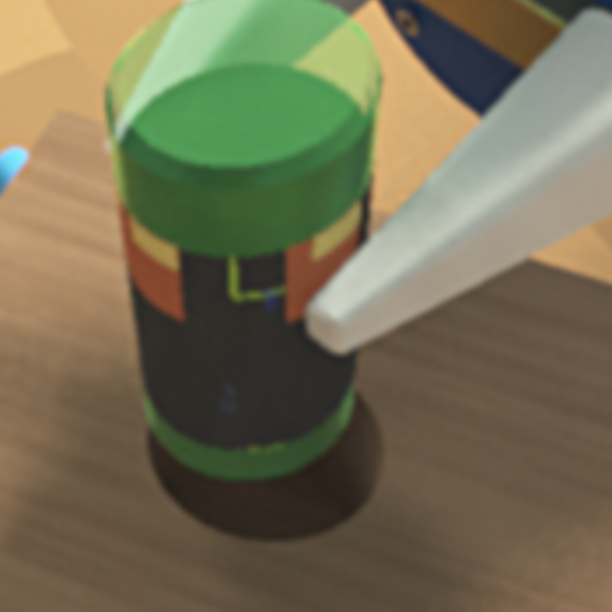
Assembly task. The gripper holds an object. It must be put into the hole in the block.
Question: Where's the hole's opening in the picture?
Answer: (265, 443)
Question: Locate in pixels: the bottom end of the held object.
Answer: (248, 399)
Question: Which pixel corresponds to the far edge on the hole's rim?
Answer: (283, 354)
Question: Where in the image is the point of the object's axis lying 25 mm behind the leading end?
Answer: (246, 306)
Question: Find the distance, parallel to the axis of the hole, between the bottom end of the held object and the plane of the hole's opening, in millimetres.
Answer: 13.4 mm
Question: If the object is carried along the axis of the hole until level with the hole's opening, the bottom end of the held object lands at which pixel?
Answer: (239, 446)
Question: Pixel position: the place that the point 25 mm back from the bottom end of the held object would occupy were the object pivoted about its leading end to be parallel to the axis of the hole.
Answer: (267, 300)
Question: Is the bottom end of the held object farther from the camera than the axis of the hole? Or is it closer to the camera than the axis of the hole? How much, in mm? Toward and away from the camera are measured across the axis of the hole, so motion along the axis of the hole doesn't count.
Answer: 1.7 mm closer
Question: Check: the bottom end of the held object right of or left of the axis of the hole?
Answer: left
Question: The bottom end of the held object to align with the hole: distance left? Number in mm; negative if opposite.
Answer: -4.7
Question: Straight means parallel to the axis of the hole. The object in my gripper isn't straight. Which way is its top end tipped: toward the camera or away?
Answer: Toward the camera.
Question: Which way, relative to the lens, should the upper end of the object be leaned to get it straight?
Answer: Away from the lens
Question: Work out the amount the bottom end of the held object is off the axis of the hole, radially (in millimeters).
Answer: 5.0
